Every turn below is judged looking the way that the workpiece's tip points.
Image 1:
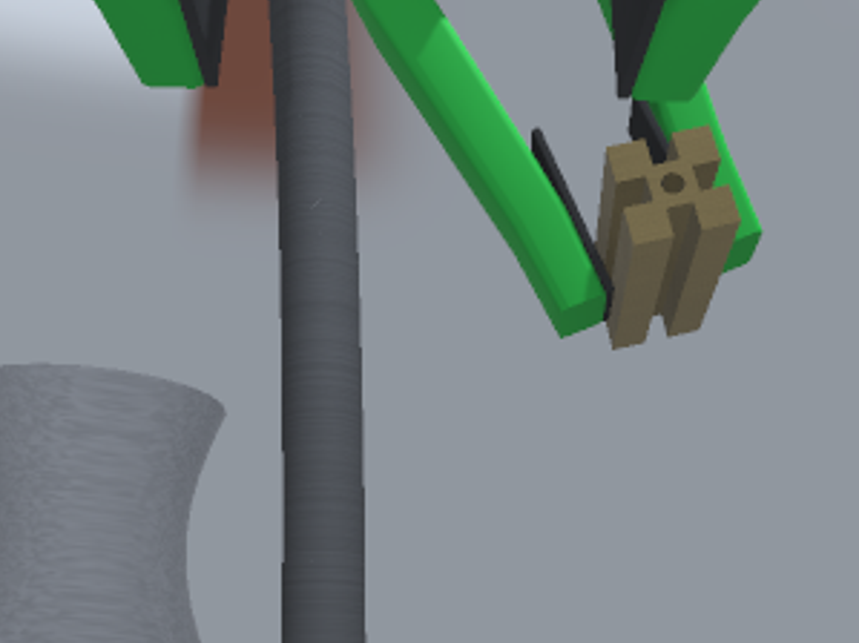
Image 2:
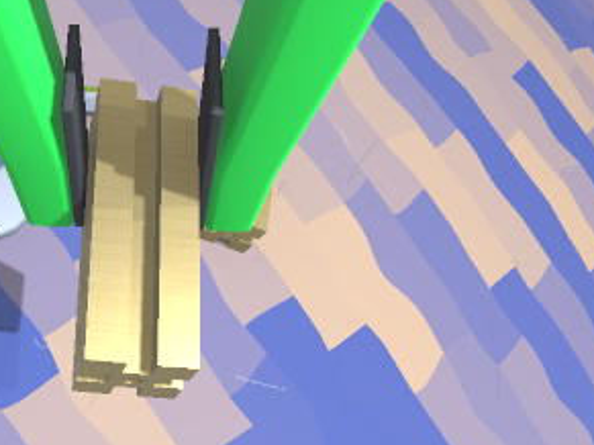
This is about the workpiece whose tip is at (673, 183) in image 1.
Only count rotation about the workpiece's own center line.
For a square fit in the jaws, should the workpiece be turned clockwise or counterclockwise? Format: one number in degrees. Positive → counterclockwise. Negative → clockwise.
-10
